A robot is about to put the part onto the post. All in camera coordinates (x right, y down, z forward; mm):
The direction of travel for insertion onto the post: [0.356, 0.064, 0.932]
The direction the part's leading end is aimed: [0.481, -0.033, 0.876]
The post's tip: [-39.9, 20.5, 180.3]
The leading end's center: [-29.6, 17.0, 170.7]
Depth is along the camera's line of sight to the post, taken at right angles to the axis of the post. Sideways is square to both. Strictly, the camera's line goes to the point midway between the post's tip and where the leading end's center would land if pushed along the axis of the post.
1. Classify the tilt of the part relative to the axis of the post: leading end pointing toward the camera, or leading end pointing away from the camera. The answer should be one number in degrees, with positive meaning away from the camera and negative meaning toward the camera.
-8
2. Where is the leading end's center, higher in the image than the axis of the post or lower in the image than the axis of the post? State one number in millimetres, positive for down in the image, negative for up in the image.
-1.9
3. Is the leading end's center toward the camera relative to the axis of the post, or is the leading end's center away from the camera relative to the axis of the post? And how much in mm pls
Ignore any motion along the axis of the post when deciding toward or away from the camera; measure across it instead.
13.3 mm toward
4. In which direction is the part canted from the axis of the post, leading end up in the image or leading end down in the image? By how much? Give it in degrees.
5° up
